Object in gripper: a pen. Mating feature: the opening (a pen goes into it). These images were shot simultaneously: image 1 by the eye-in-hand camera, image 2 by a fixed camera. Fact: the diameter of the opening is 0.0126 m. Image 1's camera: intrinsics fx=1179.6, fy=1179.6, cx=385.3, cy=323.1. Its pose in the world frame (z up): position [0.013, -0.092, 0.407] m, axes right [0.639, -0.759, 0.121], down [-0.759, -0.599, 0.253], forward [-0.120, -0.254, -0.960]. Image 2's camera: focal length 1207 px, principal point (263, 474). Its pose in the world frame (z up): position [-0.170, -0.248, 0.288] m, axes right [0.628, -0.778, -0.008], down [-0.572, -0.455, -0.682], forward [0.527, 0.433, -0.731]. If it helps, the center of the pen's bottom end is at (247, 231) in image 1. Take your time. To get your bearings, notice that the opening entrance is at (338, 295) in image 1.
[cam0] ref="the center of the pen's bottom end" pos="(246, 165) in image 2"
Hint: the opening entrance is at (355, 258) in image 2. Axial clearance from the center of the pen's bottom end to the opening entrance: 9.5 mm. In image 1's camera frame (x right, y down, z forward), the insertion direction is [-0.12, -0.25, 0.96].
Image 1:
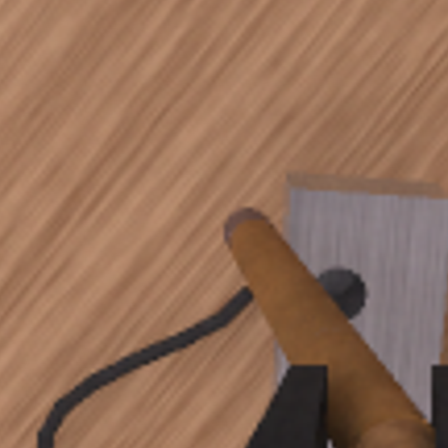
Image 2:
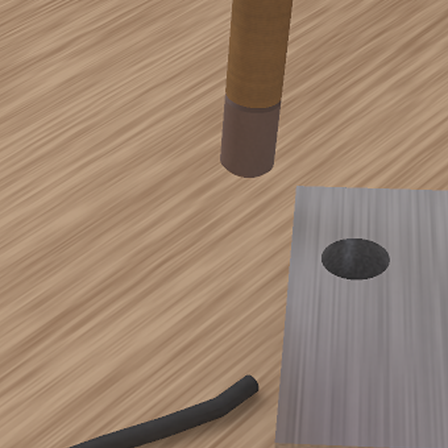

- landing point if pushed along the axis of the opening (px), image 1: (246, 223)
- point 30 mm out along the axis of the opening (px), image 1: (350, 330)

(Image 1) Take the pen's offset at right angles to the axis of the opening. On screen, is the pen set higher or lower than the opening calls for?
higher

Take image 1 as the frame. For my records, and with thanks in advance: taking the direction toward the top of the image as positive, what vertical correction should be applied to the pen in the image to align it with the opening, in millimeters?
-16.5 mm
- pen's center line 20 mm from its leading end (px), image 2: (256, 66)

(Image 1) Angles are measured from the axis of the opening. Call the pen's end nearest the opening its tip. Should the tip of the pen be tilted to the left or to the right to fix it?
The tip should be tilted to the right.

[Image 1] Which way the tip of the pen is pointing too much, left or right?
It points too much to the left.
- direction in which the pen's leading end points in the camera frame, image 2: [-0.09, 0.68, 0.72]
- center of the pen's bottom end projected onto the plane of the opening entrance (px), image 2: (247, 208)
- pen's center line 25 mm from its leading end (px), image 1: (262, 254)
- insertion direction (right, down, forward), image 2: [0.01, 0.68, 0.73]
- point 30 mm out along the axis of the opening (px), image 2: (364, 111)
